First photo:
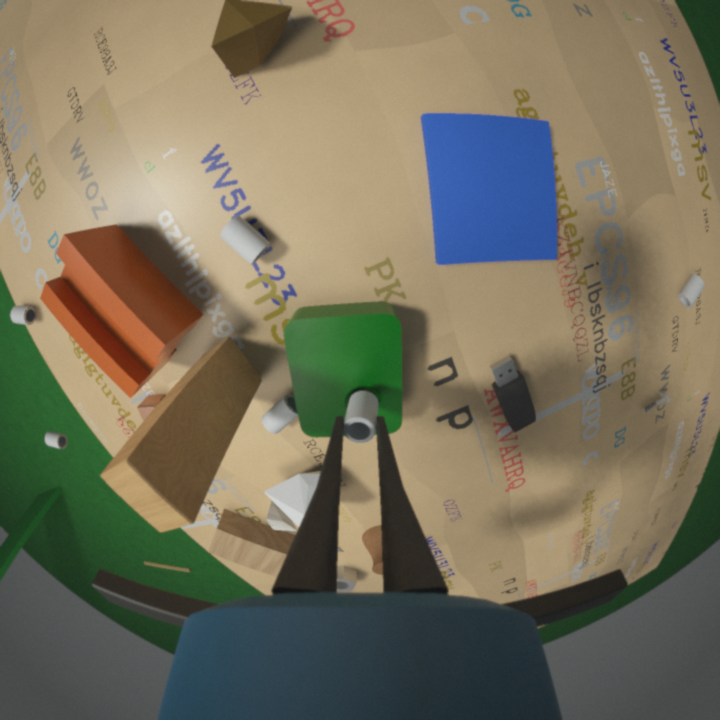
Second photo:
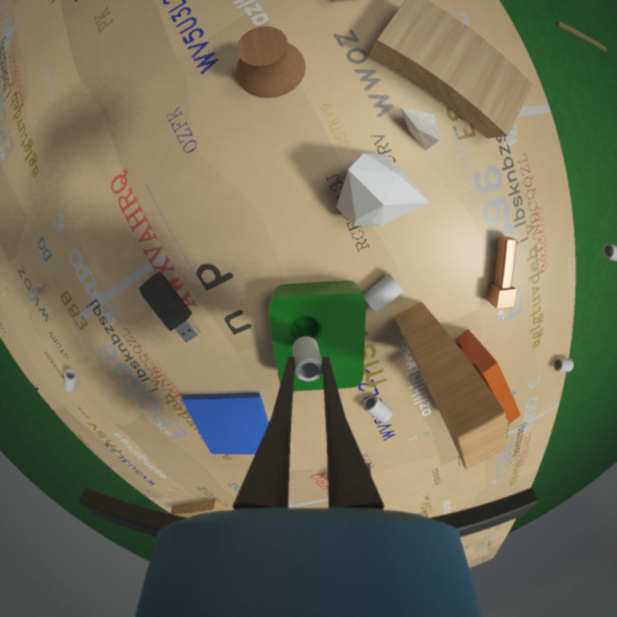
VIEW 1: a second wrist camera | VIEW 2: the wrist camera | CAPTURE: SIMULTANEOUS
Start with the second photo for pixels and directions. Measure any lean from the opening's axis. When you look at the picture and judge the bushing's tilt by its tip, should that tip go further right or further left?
The tip should go further right.
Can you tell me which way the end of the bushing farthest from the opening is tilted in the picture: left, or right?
Right
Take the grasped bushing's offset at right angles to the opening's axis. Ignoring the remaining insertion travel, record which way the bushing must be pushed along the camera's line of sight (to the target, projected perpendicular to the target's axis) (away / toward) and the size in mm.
Toward, 4.8 mm
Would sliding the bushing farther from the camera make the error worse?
Yes
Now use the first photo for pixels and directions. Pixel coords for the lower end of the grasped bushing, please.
[363, 403]
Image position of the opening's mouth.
[364, 402]
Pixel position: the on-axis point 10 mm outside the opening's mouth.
[364, 415]
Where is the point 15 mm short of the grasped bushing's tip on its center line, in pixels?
[360, 424]
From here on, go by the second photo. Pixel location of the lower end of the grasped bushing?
[305, 347]
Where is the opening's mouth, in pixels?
[304, 330]
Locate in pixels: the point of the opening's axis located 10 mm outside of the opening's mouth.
[304, 340]
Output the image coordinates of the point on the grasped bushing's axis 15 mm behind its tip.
[308, 365]
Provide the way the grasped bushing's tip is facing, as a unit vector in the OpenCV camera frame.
[-0.10, -0.42, 0.90]
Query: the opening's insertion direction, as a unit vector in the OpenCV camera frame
[0.00, -0.43, 0.90]
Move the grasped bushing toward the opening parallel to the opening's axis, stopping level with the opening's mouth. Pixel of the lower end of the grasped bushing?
[305, 338]
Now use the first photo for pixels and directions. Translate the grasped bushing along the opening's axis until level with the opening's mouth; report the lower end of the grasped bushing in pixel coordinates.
[363, 393]
